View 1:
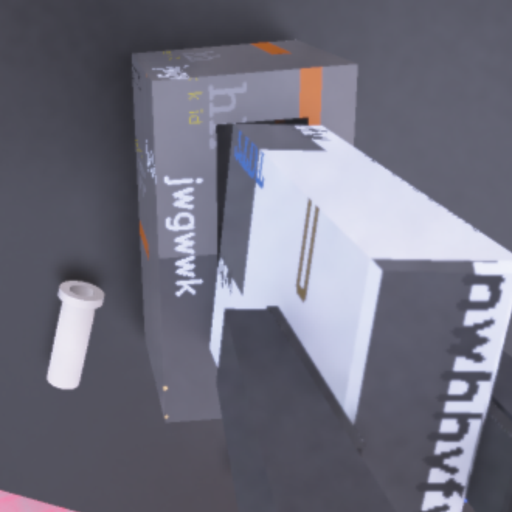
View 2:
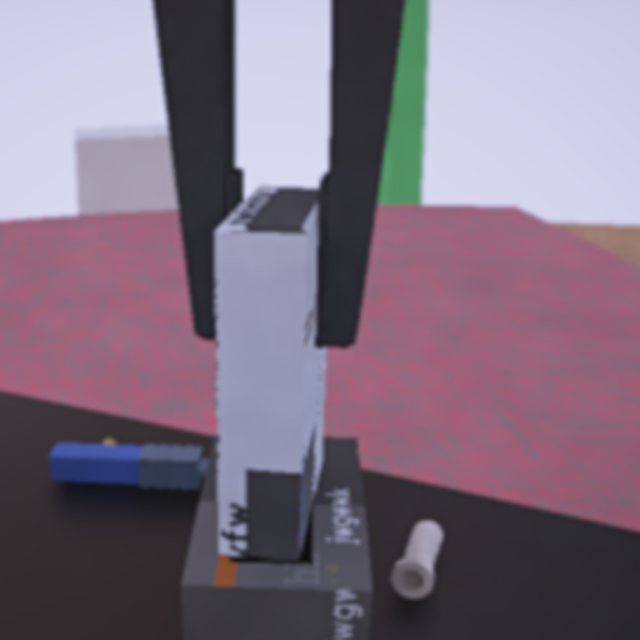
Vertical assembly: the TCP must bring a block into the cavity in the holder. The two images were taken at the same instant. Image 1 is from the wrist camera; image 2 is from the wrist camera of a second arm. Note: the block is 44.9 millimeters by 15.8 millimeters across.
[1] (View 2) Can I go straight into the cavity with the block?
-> Not yet. Twist the block 6 degrees counterclockwise, as seen from its rear end. Then guide it straight in.

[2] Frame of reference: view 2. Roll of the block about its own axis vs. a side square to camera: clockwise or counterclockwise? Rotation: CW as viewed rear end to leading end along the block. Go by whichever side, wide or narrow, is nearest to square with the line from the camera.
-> Clockwise

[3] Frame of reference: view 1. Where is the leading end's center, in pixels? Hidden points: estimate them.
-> (261, 240)

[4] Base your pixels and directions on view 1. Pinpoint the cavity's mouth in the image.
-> (261, 239)

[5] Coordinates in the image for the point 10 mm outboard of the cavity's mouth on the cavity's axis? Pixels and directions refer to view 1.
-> (275, 259)

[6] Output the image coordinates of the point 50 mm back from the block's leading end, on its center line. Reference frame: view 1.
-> (359, 377)

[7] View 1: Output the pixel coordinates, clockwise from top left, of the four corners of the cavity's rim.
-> (215, 124), (308, 116), (302, 343), (218, 350)

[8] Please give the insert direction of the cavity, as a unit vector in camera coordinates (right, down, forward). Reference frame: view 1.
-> [-0.01, -0.35, 0.94]

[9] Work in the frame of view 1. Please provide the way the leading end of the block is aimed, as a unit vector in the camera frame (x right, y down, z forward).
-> [-0.01, -0.35, 0.94]

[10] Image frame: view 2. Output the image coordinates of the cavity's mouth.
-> (275, 508)

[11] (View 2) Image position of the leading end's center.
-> (274, 507)

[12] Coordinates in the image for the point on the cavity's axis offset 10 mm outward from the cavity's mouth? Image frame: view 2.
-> (275, 466)

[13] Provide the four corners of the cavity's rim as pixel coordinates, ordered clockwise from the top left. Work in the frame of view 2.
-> (243, 461), (313, 463), (313, 565), (228, 562)

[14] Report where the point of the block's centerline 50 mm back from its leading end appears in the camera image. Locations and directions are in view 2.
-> (278, 281)

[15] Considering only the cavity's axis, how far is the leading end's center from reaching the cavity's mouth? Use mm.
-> 0 mm

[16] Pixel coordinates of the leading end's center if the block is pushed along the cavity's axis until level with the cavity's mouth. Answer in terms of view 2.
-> (274, 508)

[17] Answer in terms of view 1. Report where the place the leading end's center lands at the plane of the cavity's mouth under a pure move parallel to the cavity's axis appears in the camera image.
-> (261, 240)

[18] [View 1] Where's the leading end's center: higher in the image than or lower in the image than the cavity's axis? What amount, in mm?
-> 0 mm
